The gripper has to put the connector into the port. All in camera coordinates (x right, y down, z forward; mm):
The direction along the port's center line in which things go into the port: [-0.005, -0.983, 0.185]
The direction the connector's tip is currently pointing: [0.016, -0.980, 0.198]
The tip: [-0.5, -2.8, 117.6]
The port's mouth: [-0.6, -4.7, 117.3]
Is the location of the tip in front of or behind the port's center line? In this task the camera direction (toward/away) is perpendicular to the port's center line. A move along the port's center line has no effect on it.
behind
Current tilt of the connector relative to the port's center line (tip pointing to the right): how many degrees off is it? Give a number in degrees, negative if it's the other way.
1.2
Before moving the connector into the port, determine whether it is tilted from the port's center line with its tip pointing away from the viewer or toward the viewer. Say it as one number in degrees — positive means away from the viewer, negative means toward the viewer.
0.8
